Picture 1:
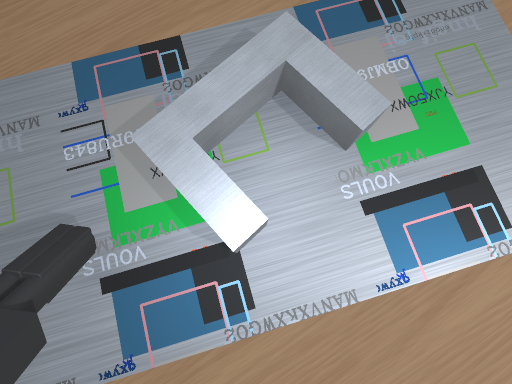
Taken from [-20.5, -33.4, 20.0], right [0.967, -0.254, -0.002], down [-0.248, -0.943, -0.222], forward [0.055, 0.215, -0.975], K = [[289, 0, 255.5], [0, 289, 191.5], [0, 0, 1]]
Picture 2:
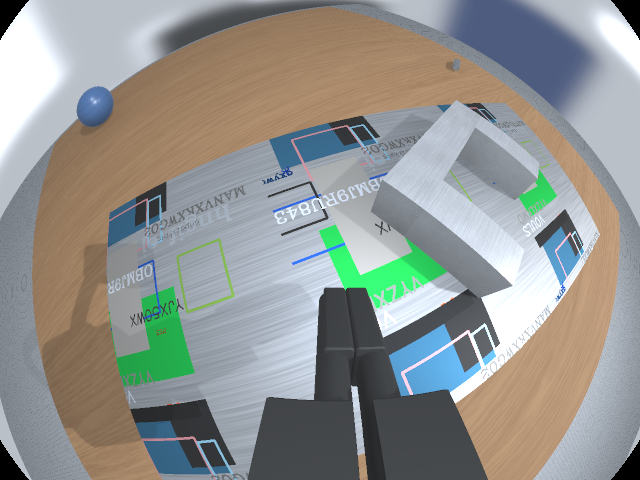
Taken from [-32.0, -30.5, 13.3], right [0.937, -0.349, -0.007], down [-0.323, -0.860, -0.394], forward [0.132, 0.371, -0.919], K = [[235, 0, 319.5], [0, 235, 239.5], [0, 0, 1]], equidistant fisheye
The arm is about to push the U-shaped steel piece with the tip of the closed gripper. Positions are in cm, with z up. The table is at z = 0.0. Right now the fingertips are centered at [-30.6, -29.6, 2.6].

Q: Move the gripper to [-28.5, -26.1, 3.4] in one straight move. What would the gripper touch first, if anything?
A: Nothing

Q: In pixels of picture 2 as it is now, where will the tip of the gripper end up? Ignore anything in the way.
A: [357, 217]
